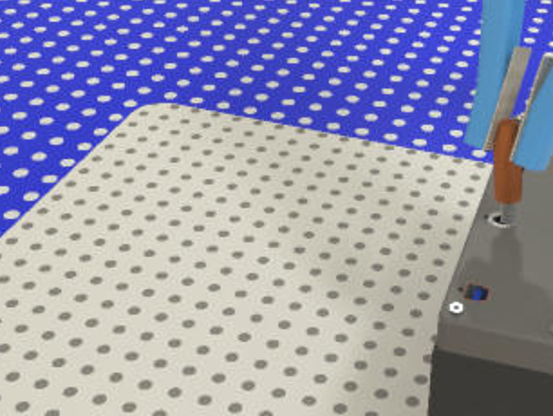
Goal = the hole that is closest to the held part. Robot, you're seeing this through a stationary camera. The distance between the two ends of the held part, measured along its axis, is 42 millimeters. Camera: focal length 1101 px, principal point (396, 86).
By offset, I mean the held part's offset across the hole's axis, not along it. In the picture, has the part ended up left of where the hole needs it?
No

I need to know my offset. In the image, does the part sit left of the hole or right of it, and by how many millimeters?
Right of it, 2.6 mm

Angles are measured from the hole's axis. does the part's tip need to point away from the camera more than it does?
yes

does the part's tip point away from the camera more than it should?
no

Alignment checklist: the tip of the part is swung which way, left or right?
right

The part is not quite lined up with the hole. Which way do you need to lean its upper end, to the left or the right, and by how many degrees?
To the right, 5°
